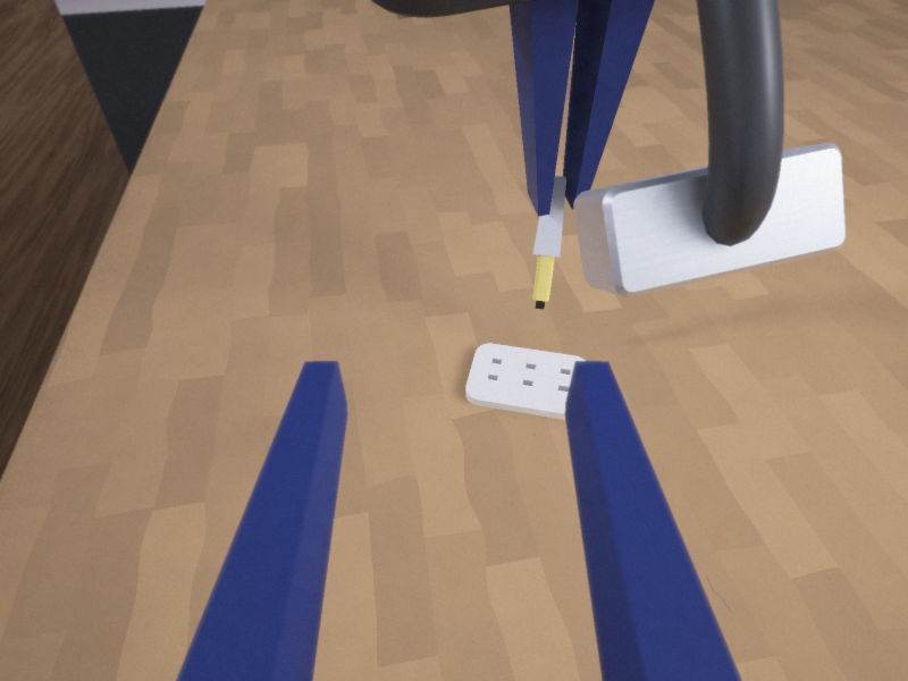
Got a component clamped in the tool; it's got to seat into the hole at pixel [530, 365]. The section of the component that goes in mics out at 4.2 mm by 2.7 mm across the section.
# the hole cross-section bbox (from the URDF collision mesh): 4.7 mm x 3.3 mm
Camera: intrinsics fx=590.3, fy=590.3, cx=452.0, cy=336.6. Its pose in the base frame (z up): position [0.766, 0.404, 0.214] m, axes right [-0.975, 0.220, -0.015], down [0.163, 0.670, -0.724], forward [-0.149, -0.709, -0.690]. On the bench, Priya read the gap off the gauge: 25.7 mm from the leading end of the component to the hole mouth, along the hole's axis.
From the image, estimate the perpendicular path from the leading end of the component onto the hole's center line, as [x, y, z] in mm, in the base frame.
[6.4, 12.2, 0.0]

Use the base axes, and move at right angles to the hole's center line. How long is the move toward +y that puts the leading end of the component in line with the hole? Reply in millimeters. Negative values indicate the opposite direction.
12.2

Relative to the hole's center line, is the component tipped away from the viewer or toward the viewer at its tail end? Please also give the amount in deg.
18° away

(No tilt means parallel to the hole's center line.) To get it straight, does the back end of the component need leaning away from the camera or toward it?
Toward the camera

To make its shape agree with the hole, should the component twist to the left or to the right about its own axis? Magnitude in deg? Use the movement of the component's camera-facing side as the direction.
Can't tell exactly from this view: probably between 8° left and 35° right. I'd look again from closer, or from another side.

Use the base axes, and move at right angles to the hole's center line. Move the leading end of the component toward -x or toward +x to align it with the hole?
+x

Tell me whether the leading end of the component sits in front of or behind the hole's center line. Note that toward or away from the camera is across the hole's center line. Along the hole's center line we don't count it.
behind

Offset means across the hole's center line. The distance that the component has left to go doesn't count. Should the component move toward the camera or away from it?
toward

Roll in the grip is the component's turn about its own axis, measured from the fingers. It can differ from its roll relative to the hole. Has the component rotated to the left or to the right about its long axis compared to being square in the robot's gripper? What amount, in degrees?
Can't tell exactly from this view: somewhere between 25° left and 17° right. I'd look again from closer, or from another side.

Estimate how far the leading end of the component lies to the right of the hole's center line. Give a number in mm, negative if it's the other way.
1.2

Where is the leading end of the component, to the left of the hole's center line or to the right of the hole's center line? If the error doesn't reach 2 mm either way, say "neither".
neither

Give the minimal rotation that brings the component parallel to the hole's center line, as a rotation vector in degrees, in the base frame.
[-16, 8, 0]

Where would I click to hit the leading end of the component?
(539, 307)

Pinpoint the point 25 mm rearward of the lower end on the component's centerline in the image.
(546, 257)

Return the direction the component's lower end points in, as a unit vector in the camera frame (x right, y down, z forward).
[-0.05, 0.90, 0.44]

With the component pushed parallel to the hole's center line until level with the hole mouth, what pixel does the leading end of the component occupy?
(535, 346)

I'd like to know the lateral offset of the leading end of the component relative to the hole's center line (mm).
13.8
